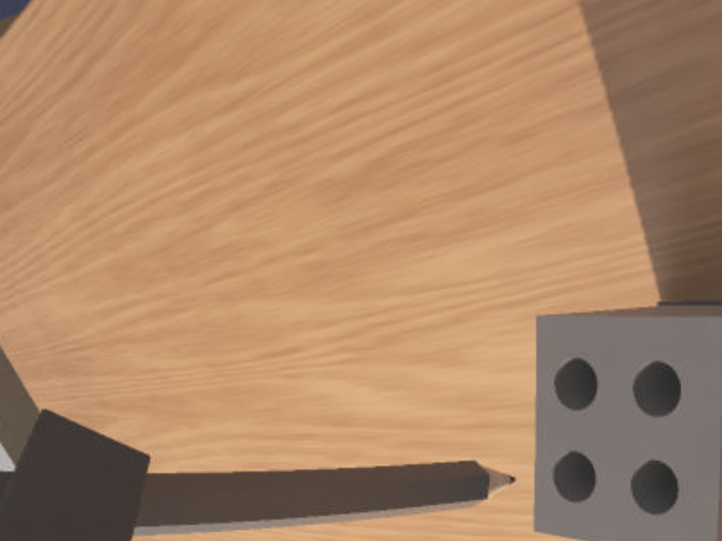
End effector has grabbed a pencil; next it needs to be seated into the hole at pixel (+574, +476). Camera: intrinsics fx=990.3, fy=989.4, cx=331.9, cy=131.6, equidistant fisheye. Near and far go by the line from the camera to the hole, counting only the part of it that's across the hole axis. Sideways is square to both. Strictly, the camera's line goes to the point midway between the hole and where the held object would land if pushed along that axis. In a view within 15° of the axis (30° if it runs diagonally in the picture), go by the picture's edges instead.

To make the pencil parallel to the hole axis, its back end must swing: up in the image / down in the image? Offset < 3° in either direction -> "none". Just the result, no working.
down
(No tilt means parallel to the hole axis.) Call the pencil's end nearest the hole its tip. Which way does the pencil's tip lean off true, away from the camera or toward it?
Away
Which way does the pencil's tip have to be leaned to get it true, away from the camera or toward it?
Toward
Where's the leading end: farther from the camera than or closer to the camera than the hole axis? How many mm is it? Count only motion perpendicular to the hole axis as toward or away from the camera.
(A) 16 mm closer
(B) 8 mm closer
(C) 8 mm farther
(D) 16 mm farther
C
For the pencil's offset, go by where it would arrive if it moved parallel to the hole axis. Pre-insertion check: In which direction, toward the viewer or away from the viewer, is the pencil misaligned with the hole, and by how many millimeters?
Away from the viewer, 8 mm
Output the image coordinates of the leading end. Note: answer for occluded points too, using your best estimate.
(514, 479)
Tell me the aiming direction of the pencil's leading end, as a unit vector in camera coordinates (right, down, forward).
[0.74, 0.19, 0.64]
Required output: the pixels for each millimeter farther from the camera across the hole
3.8
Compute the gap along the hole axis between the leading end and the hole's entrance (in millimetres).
10 mm
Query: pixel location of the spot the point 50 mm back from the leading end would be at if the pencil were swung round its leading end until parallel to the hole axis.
(330, 520)
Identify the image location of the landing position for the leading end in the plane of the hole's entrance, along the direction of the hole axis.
(543, 472)
